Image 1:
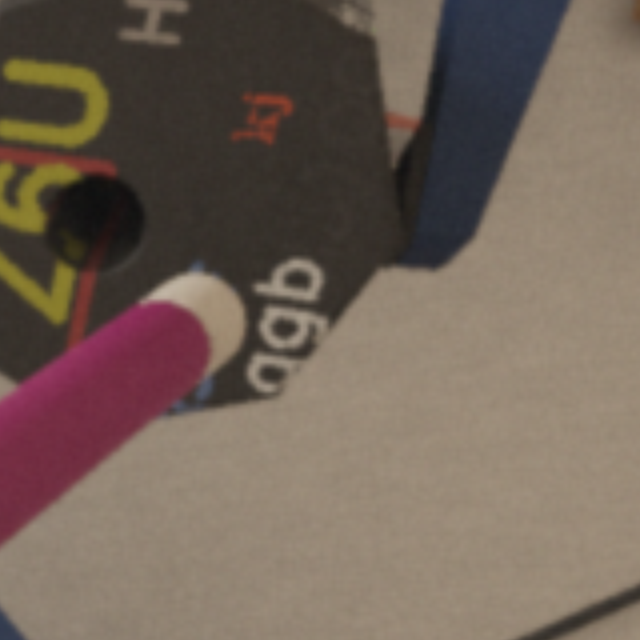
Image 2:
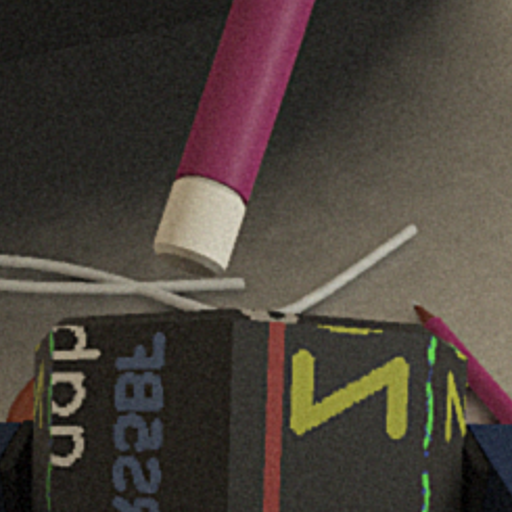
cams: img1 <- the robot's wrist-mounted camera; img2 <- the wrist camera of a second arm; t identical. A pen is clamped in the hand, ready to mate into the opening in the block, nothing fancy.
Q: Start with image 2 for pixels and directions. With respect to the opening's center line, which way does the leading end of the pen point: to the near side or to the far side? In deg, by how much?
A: 1 degree to the near side
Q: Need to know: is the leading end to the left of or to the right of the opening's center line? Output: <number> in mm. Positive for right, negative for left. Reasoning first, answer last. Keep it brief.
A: Leading end at [187, 265], opening at [283, 347]
Gap along the axis ≈ 12.2 mm
Pushed straight in, it lands at [184, 350]
Its miss has a component of 98.7 px left
Scale that way ≈ 7.04 px/mm
Offset = 98.7 / 7.04 = 14.0 mm
Answer: -14.0
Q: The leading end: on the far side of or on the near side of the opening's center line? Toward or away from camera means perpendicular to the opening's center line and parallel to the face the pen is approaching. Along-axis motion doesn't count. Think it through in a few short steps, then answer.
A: Image 2: leading end at [187, 265], opening at [283, 347]
Image 1: leading end at [199, 319], opening at [94, 225]
Let g be the gap along the axis, d the offset away from image 2's camera, and s the offset to the right in image 2
s ≈ -14.0 mm
In image 2 it looks 11.5 mm out along the axis: 0.99 g - 0.12 d - 0.01 s = 11.5
In image 1 it looks 4.8 mm out along the axis: 0.26 g + 0.91 d + 0.31 s = 4.8
Solving: g = 12.3 mm, d = 6.5 mm
Answer: Far side
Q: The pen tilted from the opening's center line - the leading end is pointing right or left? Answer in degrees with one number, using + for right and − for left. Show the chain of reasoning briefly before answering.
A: Leading end at [187, 265]
30 mm back along its center line: [252, 66]
If it were straight, that would be at [192, 53]
The difference has a component of 60.0 px right
At about 6.95 px/mm, that's 60.0 / 6.95 = 8.6 mm
Its tail end leans asin(8.6 / 30) = 17° that way, so its leading end points left
Answer: -17
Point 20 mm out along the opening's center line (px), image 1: [71, 271]
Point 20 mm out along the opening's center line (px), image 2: [288, 200]
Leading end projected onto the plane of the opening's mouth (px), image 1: [206, 289]
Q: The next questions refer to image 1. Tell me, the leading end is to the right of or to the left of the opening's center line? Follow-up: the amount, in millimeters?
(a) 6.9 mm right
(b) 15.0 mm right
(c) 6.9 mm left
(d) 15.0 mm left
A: b
